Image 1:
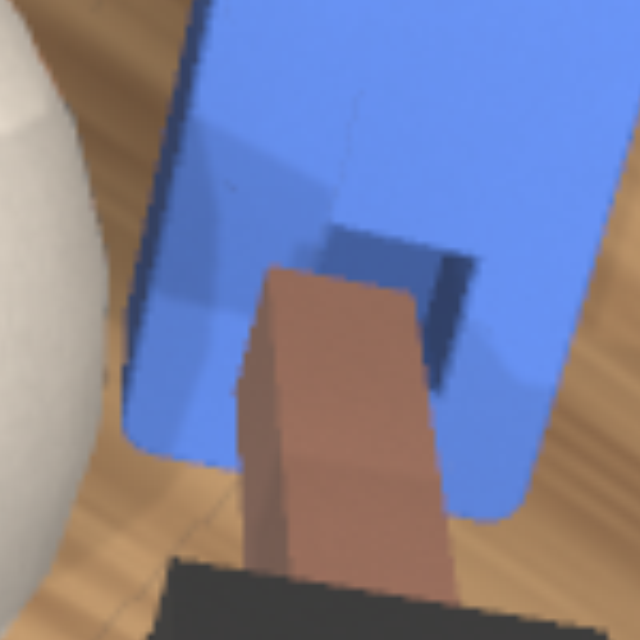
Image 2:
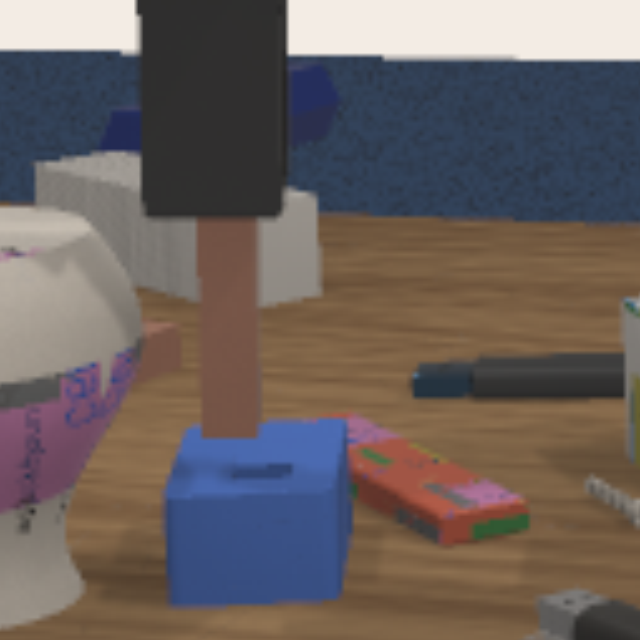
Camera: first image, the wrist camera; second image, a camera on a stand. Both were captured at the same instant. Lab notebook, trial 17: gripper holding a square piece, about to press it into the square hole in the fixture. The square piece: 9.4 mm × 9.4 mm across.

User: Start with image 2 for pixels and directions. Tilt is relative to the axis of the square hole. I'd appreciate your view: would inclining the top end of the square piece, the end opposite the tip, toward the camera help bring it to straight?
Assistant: No
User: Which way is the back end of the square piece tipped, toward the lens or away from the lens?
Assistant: Toward the lens
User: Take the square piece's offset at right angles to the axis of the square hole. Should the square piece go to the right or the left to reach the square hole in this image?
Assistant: The right
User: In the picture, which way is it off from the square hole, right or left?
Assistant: left
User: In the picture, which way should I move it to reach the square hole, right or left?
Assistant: right
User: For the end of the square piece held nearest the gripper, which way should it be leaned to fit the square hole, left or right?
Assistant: left
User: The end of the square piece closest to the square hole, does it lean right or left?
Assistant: It leans left.
